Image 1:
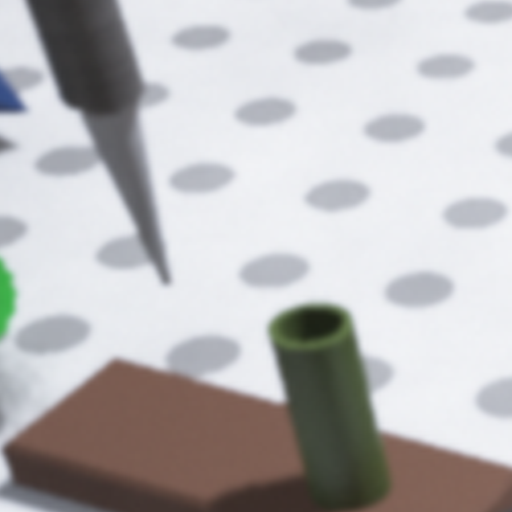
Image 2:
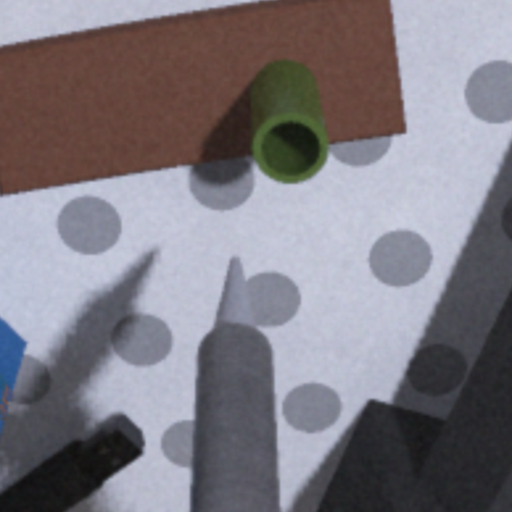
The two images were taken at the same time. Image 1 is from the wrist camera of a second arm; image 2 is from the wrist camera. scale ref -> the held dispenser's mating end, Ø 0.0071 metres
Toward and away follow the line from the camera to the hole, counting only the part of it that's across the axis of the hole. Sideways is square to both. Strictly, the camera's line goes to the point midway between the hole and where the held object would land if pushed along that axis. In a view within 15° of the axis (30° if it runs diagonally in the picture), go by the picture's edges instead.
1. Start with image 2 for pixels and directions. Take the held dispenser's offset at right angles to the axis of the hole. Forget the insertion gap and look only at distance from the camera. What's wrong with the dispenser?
Too far from the camera.

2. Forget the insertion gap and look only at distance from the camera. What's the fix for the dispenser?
Move it toward the camera.

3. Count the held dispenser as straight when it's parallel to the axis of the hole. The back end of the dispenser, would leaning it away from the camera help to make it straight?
No

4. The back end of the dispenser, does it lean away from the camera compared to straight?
Yes

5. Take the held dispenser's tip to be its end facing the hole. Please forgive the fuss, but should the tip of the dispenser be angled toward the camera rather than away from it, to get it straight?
No

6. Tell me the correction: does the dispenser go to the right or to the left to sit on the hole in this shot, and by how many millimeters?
To the right, 9.0 millimeters
